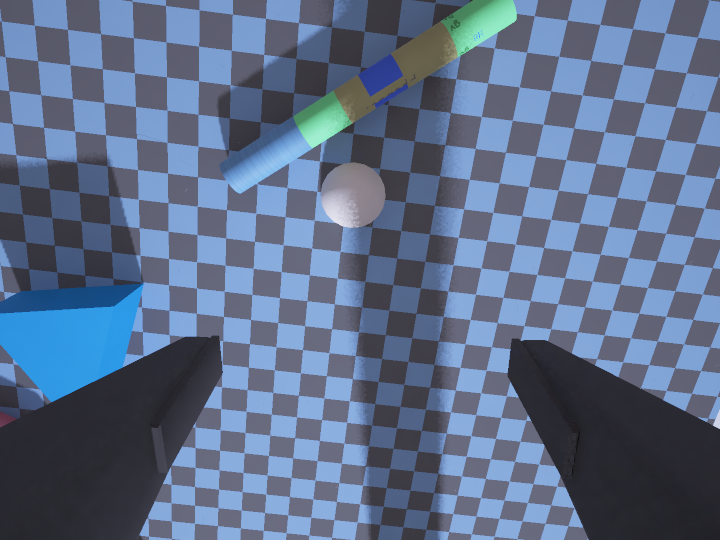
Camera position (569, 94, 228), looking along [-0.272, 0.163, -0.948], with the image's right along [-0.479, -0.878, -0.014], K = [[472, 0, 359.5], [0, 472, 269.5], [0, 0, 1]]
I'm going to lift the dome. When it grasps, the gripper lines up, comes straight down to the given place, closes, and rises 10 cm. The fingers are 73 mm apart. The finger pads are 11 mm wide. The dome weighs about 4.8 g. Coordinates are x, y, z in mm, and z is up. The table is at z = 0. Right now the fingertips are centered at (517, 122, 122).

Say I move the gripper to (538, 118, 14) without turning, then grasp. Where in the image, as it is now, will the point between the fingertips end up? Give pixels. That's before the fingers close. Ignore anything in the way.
(352, 201)

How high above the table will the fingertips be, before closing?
14 mm

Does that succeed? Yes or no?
No

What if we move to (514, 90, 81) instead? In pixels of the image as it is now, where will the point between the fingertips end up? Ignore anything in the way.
(458, 261)

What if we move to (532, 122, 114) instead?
(338, 295)
